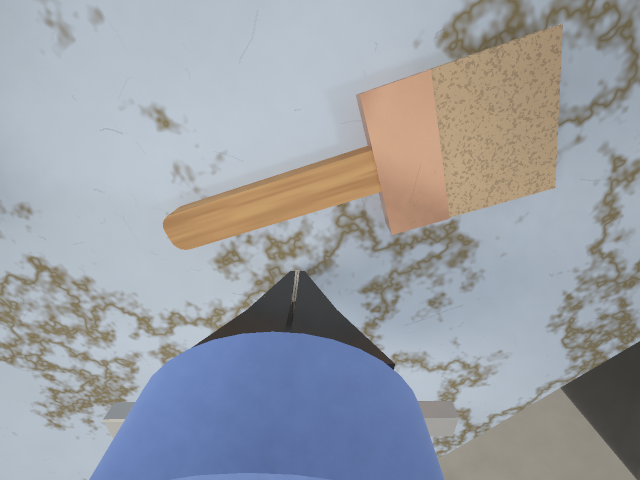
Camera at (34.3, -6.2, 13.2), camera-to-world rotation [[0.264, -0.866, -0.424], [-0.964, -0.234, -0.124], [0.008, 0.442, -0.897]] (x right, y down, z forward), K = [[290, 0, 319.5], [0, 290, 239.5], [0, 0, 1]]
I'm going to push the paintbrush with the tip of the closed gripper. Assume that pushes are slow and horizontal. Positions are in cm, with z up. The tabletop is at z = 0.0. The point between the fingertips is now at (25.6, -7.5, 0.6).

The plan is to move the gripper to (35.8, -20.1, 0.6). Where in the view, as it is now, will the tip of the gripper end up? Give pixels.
(638, 155)

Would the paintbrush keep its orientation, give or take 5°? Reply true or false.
true

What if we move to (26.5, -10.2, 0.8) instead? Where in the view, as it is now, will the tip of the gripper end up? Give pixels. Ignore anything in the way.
(352, 283)

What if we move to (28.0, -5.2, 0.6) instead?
(262, 232)

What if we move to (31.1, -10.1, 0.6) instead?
(379, 198)

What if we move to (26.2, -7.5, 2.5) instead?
(298, 297)

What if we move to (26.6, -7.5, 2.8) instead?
(300, 294)

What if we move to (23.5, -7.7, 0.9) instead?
(291, 319)

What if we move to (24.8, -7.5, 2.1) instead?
(292, 314)
